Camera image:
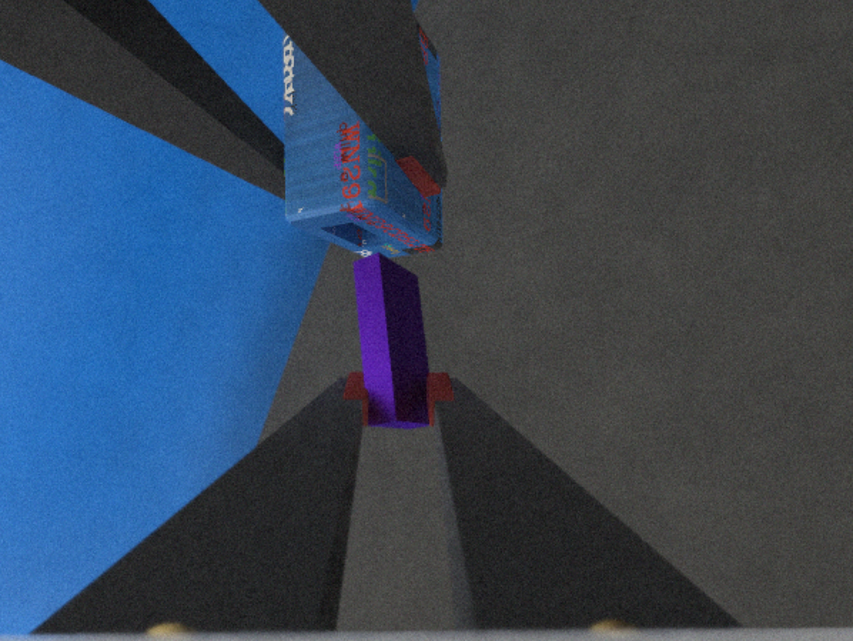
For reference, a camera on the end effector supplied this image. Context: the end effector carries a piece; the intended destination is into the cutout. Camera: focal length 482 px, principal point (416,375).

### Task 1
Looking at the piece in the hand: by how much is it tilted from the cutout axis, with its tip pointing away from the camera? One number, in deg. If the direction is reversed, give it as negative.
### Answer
+12

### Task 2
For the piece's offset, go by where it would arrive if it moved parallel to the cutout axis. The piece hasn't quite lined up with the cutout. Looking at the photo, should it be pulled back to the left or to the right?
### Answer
It should be pulled back to the left.

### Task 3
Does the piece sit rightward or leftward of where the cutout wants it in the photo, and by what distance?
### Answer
Rightward, 8.2 mm

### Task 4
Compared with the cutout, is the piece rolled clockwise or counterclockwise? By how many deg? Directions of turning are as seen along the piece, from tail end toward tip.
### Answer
counterclockwise, 4°

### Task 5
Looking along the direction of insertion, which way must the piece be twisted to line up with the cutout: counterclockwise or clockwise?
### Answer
clockwise

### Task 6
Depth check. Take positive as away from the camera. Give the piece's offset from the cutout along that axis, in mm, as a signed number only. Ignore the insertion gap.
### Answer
-13.8

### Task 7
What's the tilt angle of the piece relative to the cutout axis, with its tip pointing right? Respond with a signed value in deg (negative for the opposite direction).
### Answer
-4

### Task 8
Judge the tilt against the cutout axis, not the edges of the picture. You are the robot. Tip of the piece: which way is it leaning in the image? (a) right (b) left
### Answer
b

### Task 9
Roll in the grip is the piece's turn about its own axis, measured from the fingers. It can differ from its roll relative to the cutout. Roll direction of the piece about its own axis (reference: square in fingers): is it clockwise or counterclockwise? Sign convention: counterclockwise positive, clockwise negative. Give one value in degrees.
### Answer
+32

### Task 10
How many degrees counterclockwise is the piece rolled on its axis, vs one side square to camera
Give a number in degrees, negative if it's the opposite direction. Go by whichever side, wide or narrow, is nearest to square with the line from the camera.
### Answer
+31

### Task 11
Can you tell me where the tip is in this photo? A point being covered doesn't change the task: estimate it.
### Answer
(387,269)

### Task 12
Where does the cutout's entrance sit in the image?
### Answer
(357,236)

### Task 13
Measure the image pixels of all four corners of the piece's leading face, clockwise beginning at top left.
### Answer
(353,262), (378,252), (417,276), (394,284)

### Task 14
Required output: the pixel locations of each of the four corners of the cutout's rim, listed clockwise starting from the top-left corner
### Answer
(319,228), (351,222), (390,242), (361,247)

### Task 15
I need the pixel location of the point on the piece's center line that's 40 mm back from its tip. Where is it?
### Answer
(402,416)

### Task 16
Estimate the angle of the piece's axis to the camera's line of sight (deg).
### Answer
65°

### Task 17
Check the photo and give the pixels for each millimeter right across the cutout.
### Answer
3.4

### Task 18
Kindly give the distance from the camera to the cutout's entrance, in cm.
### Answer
15.0 cm

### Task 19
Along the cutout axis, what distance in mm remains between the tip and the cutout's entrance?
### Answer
13.1 mm

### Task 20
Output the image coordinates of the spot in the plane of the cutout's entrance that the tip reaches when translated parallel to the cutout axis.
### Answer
(386,221)

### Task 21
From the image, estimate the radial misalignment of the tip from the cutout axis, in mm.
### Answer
16.1 mm
